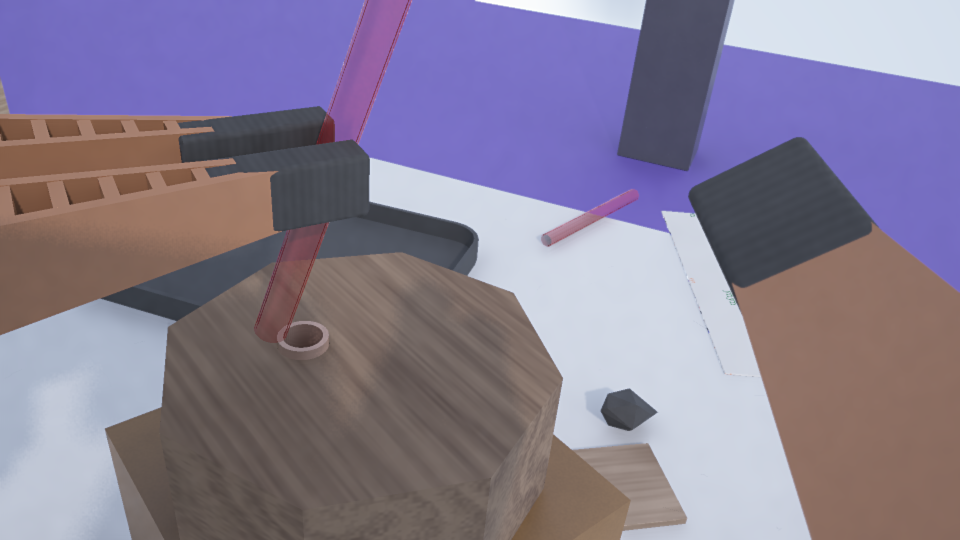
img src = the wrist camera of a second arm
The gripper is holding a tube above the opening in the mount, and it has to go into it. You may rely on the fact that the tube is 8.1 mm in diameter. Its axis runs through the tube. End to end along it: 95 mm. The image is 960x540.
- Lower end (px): [270, 331]
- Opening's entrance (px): [303, 335]
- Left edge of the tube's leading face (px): [254, 329]
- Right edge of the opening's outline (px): [323, 334]
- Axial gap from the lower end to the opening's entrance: 8.3 mm
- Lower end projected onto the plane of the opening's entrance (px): [272, 357]
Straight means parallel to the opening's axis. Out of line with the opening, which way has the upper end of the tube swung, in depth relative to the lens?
Toward the lens
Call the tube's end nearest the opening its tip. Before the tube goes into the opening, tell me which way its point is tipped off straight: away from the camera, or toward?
Away
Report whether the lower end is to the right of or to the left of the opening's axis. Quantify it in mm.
Left, 7.9 mm
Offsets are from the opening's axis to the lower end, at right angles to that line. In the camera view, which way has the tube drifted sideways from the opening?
To the left
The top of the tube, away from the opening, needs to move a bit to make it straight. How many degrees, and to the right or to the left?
17° to the left
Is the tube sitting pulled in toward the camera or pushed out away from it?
Pulled in toward the camera, 8.1 mm.
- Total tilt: 19 degrees
